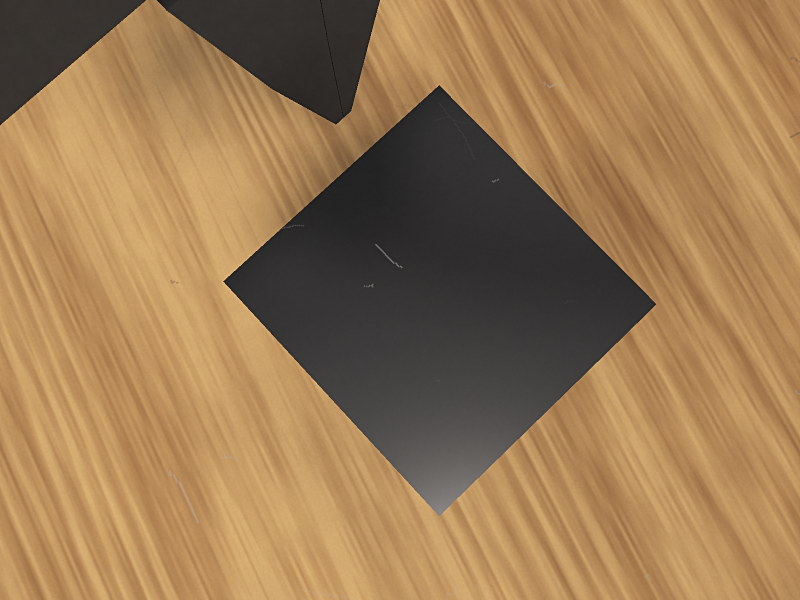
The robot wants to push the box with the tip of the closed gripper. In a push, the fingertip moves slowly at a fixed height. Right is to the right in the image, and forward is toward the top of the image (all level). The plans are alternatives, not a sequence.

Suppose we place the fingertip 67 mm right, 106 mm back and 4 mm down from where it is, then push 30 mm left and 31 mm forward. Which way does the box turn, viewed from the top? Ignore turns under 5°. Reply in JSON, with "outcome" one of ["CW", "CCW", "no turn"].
{"outcome": "no turn"}

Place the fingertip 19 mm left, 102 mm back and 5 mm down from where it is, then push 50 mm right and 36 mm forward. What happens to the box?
It slides along with almost no turn.

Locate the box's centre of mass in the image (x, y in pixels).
(430, 313)

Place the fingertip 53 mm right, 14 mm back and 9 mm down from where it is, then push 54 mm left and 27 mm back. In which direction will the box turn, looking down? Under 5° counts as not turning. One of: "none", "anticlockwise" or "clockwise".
anticlockwise

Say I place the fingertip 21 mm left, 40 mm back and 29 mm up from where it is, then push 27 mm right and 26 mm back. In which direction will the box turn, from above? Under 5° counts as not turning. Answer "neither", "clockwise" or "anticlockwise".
anticlockwise

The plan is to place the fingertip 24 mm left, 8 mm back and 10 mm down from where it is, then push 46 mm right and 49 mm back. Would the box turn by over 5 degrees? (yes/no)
no

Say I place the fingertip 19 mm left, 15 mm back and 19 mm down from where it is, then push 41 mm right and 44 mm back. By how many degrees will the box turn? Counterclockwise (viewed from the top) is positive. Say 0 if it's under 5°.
0
